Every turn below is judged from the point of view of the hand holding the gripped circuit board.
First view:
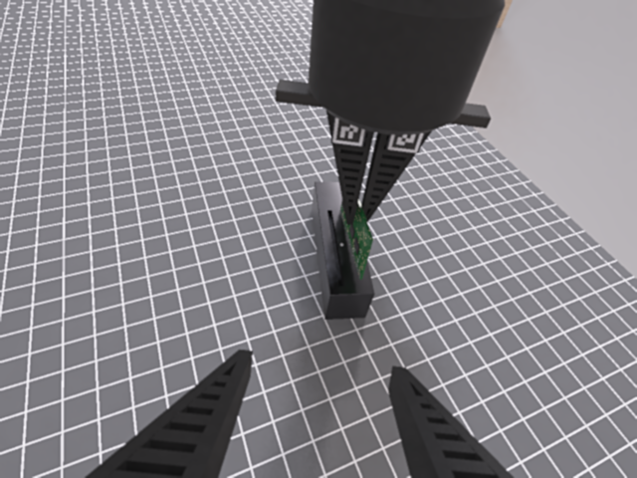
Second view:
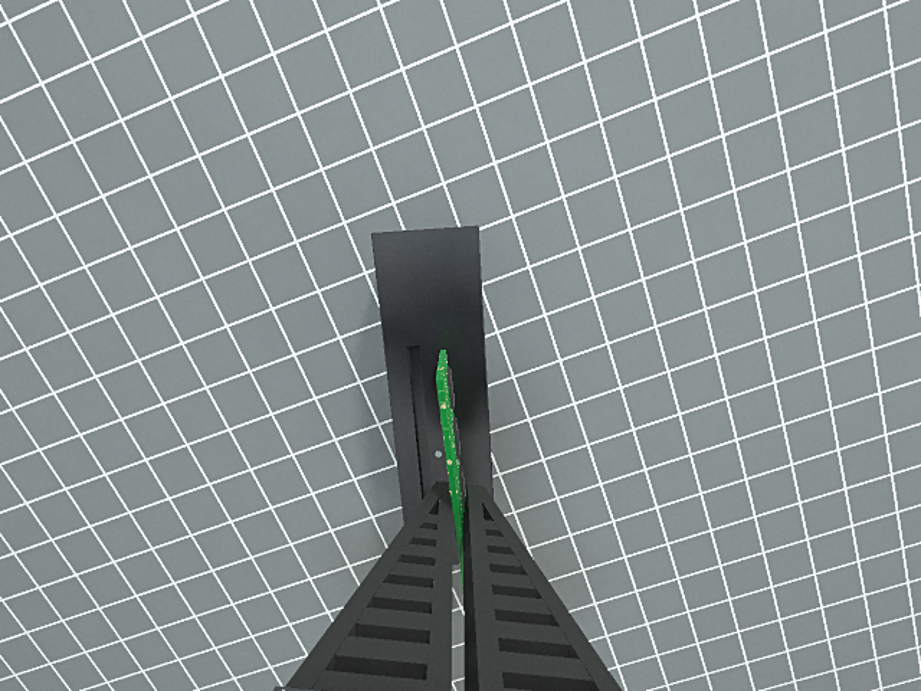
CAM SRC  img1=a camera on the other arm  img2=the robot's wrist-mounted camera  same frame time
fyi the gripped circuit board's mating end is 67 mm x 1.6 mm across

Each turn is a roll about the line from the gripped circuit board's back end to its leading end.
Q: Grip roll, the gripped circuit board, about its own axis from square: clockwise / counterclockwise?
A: counterclockwise
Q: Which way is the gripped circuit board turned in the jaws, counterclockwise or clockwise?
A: counterclockwise
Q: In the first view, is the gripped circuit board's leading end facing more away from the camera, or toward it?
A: away
